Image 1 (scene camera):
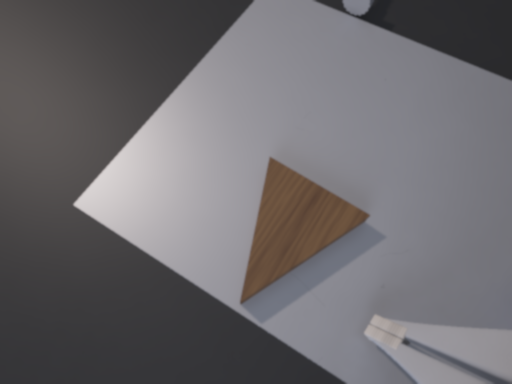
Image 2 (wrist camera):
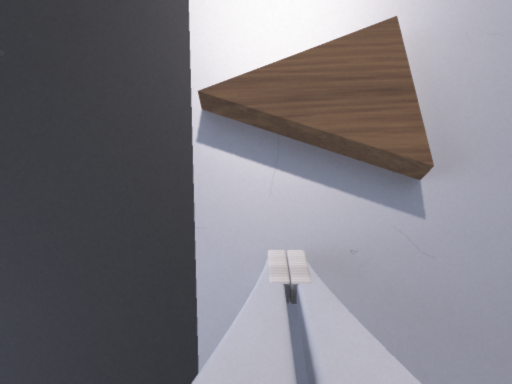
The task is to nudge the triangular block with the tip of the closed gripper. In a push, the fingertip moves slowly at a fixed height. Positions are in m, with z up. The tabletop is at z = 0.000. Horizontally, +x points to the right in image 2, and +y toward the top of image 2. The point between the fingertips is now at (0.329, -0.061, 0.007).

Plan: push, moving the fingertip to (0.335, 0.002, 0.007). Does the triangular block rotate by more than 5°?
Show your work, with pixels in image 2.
The push goes from (285, 259) to (295, 104).
In image 2, it goes mostly up.
The center of mass is at (339, 95).
The push's line passes left of the center of mass.
Pushing up, left of the center of mass, turns it clockwise.
Answer: Yes

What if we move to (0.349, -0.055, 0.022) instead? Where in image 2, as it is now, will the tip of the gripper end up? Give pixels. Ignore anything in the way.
(350, 229)
